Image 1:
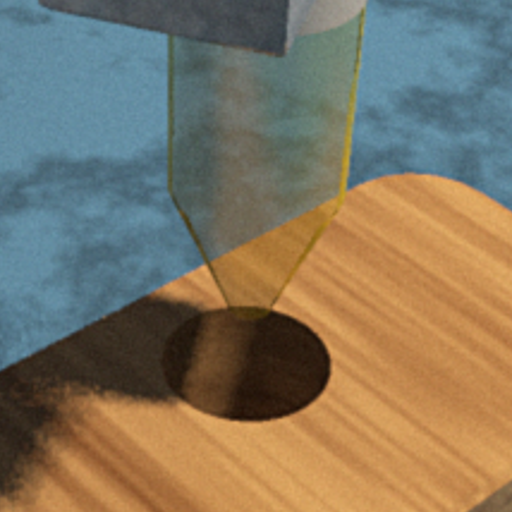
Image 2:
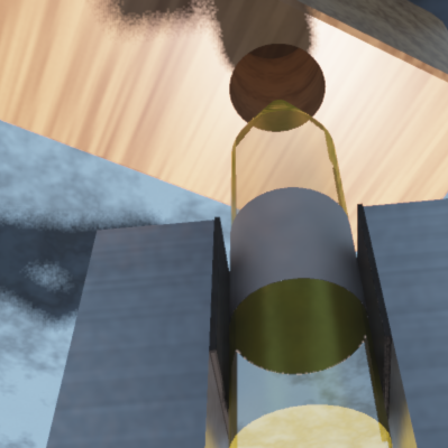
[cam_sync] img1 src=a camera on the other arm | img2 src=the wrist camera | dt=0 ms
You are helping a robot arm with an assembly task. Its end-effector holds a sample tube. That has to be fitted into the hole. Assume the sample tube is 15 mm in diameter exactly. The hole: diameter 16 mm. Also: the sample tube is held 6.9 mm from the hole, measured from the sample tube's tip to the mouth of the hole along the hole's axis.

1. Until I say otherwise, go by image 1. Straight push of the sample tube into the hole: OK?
Yes. It's lined up and straight, so guide it straight in.
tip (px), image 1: (249, 306)
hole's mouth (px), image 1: (246, 361)
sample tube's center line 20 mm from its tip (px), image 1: (260, 117)
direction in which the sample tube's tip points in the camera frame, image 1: [-0.07, 0.71, 0.70]
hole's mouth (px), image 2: (277, 89)
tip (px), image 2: (279, 110)
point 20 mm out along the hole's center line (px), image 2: (283, 155)
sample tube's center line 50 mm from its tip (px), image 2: (300, 345)
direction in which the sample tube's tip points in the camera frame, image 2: [-0.04, -0.66, 0.75]
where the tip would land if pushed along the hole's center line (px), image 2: (277, 89)
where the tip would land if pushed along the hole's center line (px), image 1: (246, 361)
